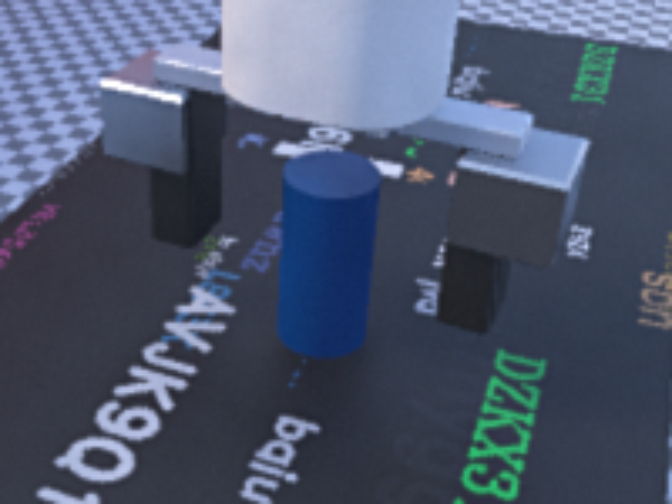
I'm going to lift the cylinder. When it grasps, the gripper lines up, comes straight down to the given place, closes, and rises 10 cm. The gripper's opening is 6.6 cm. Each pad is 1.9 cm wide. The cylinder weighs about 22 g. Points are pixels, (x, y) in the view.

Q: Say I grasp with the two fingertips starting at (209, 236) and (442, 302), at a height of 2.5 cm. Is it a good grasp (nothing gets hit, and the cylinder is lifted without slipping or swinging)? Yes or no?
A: Yes
